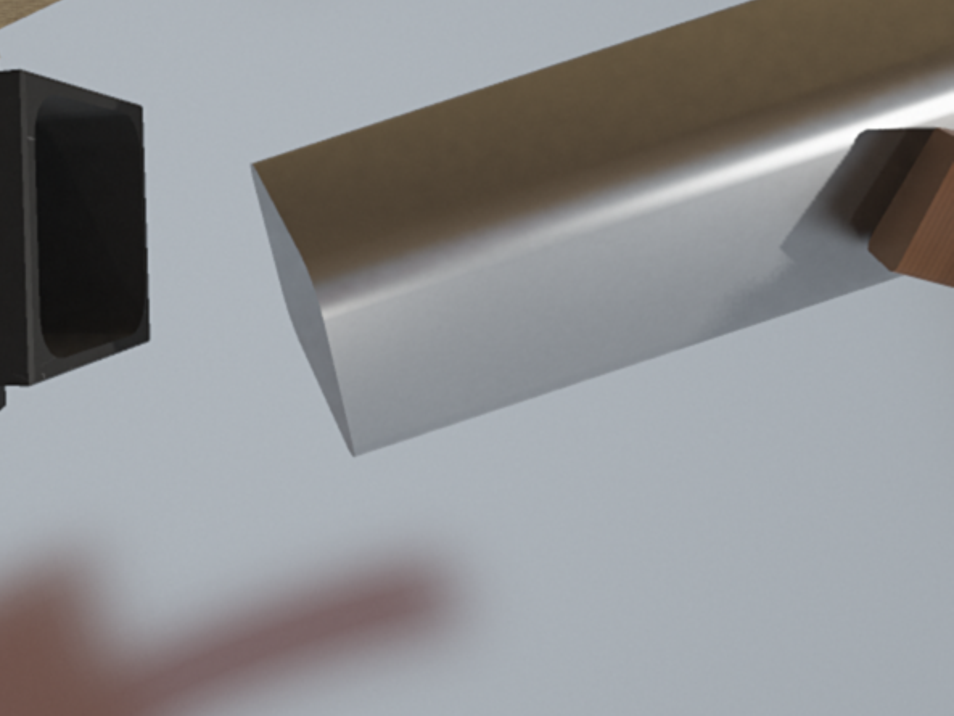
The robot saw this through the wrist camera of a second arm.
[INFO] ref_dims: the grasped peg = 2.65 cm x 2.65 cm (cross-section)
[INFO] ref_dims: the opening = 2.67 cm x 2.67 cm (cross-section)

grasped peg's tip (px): (299, 305)
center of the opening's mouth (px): (96, 224)
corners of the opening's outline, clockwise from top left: (32, 88), (139, 116), (146, 330), (41, 365)
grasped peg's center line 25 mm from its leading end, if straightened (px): (547, 305)
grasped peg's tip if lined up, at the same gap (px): (283, 218)
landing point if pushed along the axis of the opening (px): (123, 305)
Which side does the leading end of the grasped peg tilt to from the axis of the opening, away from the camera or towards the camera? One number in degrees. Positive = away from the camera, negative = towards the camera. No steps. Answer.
-19
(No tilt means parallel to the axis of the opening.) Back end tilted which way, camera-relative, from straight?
Away from the camera.
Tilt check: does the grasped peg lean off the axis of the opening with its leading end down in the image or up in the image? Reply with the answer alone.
down
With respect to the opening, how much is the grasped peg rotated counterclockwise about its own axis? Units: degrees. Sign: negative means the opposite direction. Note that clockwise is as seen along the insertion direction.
36
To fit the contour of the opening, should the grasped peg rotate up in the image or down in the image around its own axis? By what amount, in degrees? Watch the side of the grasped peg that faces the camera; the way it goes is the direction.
36° up
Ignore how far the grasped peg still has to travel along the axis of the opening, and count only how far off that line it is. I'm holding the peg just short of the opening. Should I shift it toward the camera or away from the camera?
I should shift it toward the camera.
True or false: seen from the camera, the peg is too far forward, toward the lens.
False
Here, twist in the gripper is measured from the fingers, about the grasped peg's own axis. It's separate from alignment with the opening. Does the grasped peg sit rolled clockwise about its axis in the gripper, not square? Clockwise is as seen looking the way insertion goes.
no
